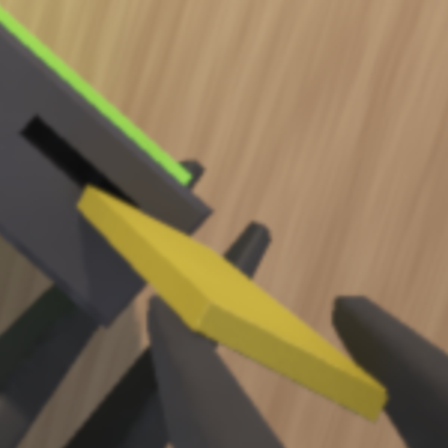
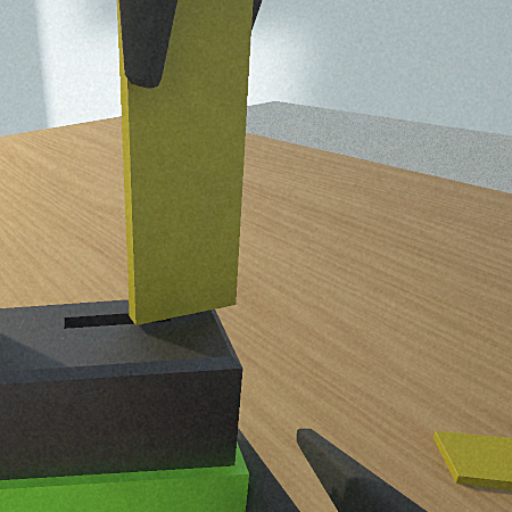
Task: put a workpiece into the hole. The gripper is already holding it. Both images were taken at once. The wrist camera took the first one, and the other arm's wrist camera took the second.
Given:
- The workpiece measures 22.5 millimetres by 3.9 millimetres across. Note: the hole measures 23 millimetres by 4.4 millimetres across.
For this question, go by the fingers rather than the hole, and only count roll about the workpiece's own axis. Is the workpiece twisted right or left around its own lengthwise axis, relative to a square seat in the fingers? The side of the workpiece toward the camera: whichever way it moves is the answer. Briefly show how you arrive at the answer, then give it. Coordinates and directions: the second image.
Across its tip, its midline runs from [132, 321] to [231, 301]
Square in the fingers, that would run from [147, 332] to [214, 292]
So it's rolled about 27° left
Final answer: Left

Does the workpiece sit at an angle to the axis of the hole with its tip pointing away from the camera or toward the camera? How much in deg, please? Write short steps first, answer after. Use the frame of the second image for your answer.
If it were straight, the workpiece would be seen about 59° from end-on
It's seen about 61° from end-on
Its tail end leans 61 - 59 = 2° away from the camera, so its tip points toward the camera
Final answer: 2° toward

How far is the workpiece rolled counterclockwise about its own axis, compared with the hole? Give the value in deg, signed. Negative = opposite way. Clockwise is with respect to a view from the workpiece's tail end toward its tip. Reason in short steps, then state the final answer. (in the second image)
Across its tip, its midline runs from [132, 321] to [231, 301]
Matched to the hole, that would run from [129, 314] to [236, 307]
So it's rolled about 14° counterclockwise
Final answer: 14

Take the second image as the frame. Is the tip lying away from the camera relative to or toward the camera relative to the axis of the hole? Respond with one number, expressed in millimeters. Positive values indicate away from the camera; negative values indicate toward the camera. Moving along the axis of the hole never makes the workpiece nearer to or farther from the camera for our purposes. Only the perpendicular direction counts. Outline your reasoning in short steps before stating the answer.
The second image: tip at [182, 311], hole at [118, 319]
The first image: tip at [143, 227], hole at [79, 170]
Let g be the gap along the axis, d the offset away from the second image's camera, and s the offset to the right in the second image
s ≈ 13.6 mm
In the second image it looks 1.1 mm out along the axis: 0.85 g + 0.53 d - 0.04 s = 1.1
In the first image it looks 1.9 mm across the axis (right is positive): 1.0 d + 0.02 s = 1.9
Solving: g = 0.9 mm, d = 1.6 mm
Final answer: 1.6

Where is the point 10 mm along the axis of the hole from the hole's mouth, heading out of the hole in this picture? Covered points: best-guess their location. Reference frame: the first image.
[91, 184]

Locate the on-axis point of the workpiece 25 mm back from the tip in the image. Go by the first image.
[190, 269]

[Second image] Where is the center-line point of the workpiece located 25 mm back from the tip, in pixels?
[183, 196]

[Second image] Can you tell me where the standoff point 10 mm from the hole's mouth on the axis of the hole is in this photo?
[116, 277]

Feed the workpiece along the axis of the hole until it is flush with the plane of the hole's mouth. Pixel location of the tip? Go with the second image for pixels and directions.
[182, 314]

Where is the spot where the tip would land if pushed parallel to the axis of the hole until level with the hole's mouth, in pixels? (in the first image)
[142, 225]

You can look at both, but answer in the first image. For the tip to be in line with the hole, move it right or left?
Left

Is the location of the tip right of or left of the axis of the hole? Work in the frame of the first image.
Right

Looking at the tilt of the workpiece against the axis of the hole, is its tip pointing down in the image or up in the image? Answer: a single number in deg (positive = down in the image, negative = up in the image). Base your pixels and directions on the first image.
2

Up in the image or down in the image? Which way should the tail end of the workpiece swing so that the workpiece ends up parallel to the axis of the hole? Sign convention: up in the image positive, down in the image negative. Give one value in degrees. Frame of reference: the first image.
-2
